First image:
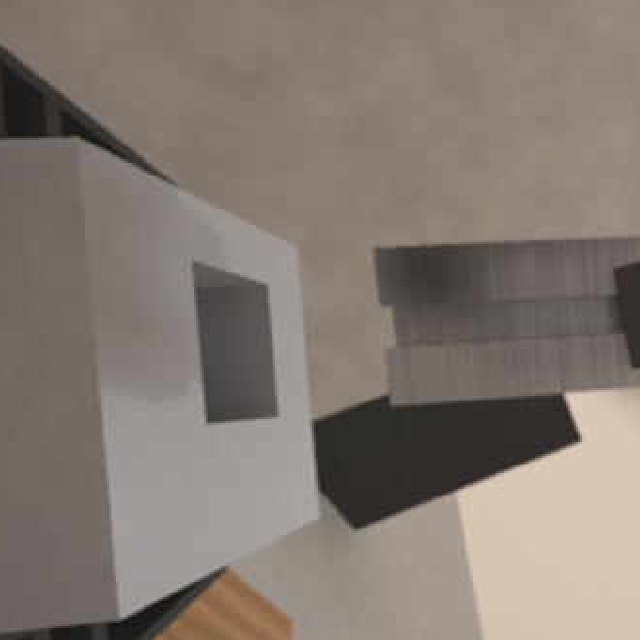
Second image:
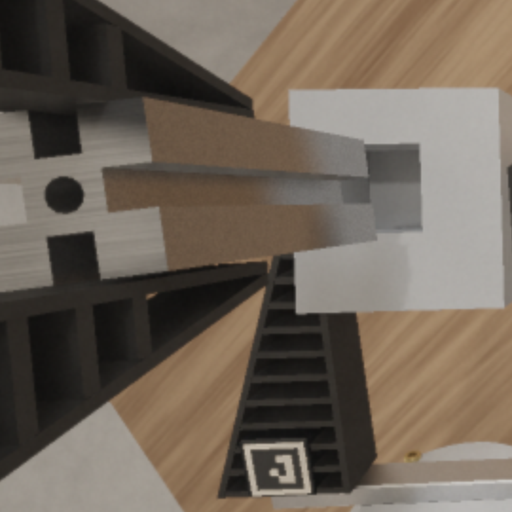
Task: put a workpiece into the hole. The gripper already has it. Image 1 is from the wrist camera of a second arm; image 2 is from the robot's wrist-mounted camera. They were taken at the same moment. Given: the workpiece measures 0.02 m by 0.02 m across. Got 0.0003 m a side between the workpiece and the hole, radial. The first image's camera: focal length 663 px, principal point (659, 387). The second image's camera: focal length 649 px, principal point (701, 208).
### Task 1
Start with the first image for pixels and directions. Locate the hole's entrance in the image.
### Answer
(240, 347)
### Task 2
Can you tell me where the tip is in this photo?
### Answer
(401, 326)
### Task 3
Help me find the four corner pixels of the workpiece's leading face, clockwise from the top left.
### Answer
(373, 247), (410, 260), (423, 389), (390, 406)
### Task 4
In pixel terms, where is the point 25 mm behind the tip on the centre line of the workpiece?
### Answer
(578, 316)
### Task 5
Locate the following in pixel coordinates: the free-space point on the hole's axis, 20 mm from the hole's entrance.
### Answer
(388, 336)
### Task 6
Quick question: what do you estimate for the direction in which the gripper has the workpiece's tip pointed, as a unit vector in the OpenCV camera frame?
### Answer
[-0.99, 0.08, -0.13]
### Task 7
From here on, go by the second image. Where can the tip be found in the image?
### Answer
(318, 196)
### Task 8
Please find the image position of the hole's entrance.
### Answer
(375, 188)
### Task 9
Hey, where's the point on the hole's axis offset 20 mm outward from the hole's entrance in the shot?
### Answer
(330, 187)
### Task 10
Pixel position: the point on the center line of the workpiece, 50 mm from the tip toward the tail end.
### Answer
(94, 195)
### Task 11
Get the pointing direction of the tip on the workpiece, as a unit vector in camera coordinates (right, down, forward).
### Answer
[-0.05, -0.02, 1.00]
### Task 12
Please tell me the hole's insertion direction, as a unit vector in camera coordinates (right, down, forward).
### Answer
[-0.05, -0.02, 1.00]
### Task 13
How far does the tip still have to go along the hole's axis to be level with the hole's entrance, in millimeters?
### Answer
22 mm
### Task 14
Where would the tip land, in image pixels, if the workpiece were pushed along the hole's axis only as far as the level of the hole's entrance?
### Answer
(370, 196)
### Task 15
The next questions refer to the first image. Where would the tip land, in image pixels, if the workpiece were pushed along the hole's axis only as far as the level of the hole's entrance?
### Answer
(233, 337)
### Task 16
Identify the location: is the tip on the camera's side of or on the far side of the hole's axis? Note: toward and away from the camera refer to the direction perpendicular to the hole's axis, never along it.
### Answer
Camera's side
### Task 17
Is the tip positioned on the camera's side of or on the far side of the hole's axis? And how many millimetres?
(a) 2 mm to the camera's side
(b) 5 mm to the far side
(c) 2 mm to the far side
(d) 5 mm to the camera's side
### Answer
a
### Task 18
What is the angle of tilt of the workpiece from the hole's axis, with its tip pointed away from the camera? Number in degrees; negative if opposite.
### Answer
-0.3
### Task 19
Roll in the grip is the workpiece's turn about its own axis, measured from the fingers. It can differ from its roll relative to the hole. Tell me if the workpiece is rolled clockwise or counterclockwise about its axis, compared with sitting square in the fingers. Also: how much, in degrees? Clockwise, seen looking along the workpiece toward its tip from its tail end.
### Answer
Counterclockwise, 3.2 degrees
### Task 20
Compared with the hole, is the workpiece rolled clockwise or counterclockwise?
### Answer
Counterclockwise
